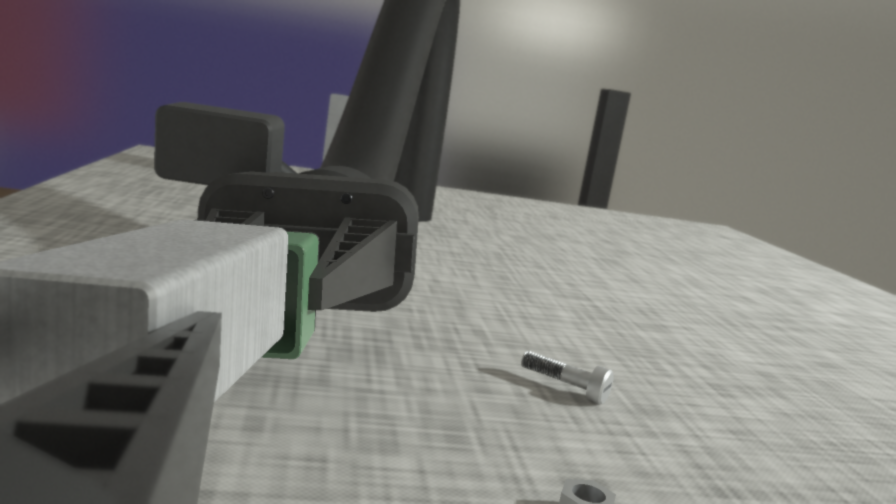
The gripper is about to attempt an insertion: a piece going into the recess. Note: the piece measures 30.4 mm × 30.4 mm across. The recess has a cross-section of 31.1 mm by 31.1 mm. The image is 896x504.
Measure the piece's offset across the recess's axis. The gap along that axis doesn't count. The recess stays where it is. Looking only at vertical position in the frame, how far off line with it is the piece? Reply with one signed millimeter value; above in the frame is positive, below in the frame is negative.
+9 mm
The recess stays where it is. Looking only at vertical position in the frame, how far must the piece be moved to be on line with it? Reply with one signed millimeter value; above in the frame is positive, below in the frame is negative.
-9 mm
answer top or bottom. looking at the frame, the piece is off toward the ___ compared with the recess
top
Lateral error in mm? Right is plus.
1 mm
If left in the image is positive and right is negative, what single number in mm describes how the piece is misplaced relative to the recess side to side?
-1 mm
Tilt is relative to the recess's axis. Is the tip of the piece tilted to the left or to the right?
The tip is tilted to the right.
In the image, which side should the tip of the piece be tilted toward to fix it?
Left
